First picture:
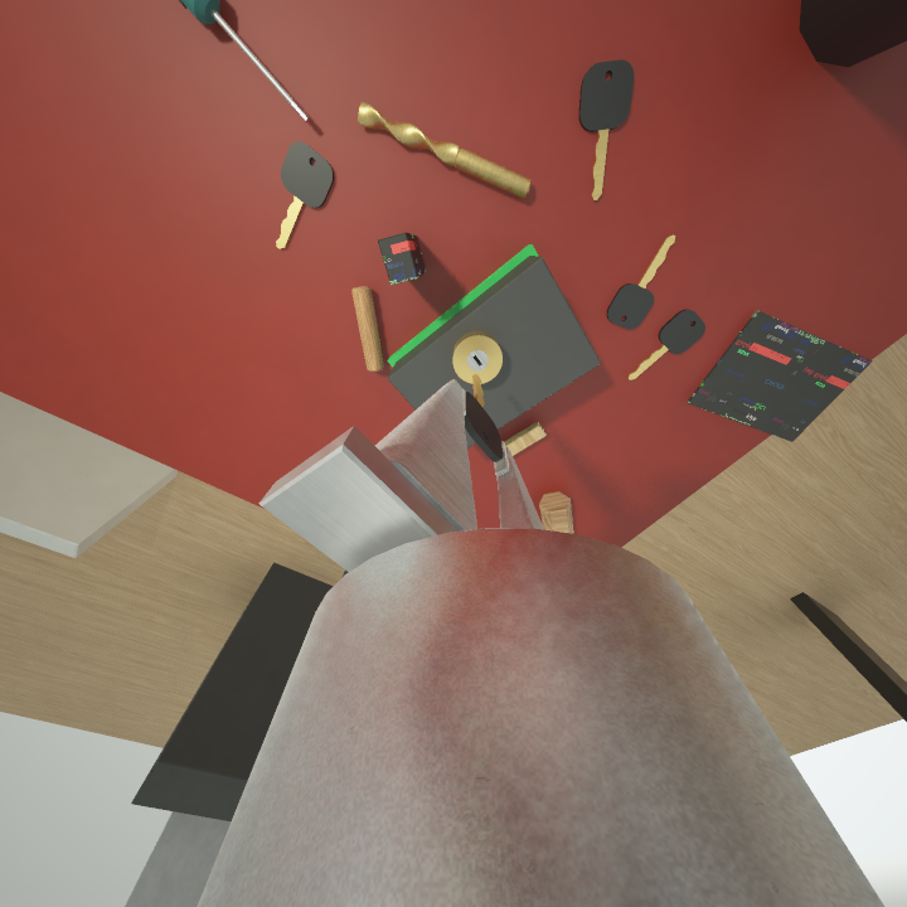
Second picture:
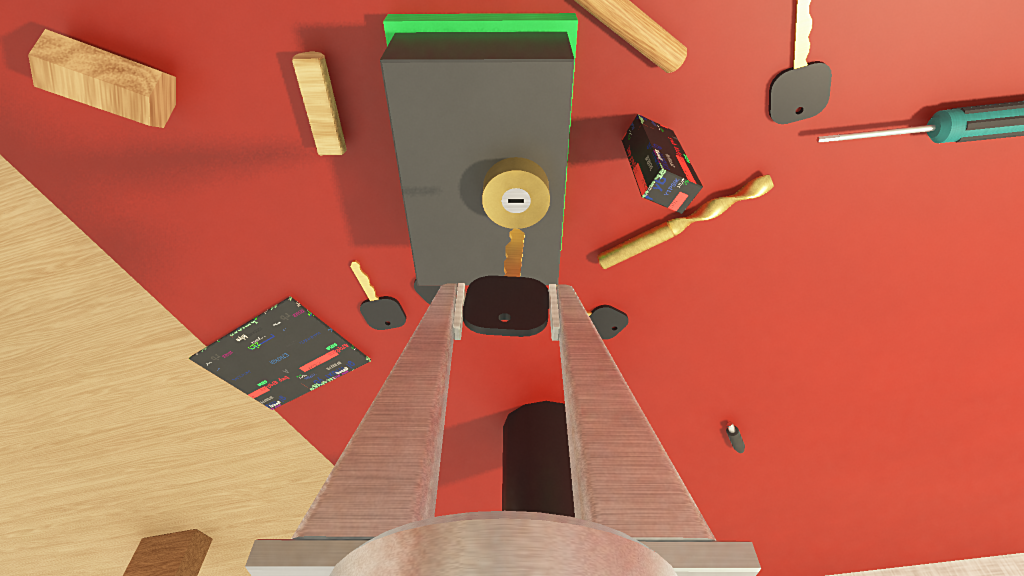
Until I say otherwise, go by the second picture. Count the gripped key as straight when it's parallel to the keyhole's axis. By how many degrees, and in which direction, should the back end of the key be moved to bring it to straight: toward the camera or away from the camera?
4°, away from the camera
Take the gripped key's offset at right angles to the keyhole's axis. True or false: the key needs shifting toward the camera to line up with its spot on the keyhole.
False
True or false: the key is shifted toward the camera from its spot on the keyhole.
True
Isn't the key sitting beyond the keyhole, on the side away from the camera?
No
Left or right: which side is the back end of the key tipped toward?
Left
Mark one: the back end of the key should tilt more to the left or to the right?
right
